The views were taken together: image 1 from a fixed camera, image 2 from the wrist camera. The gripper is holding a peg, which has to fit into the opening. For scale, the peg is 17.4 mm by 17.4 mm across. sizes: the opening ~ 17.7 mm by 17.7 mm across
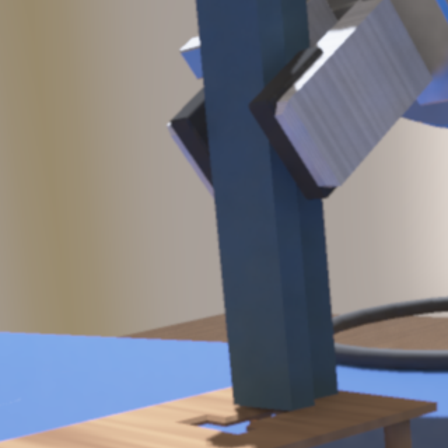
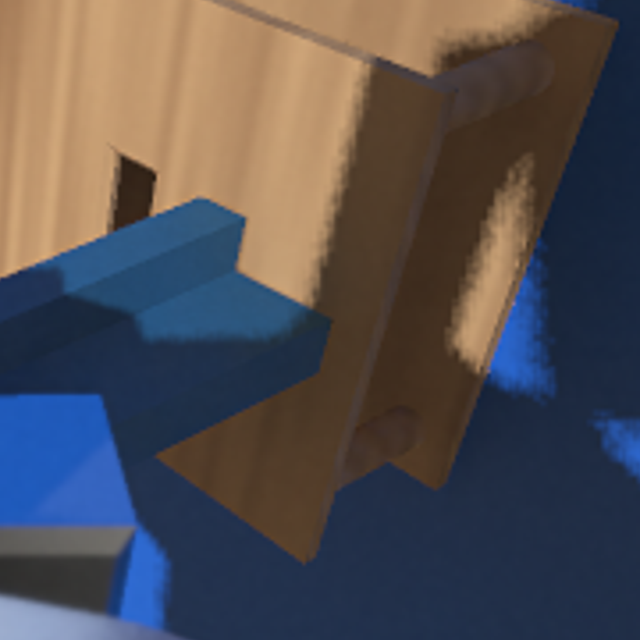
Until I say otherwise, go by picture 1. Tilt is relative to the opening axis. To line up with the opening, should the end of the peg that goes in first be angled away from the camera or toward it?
away

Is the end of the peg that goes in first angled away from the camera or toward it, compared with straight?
toward

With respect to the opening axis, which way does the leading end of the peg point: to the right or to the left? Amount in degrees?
0 deg

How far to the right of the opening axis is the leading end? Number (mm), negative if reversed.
+9.7

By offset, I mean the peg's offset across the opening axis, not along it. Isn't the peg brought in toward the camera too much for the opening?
No

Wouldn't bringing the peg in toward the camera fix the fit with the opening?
Yes
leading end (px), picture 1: (296, 400)
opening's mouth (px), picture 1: (246, 417)
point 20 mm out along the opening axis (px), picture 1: (236, 311)
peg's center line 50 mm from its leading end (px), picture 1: (273, 140)
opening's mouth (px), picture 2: (158, 261)
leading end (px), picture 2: (253, 308)
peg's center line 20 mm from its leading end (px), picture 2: (104, 377)
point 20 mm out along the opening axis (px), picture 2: (10, 325)
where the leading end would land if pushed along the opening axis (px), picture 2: (256, 306)
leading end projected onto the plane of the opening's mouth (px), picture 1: (296, 402)
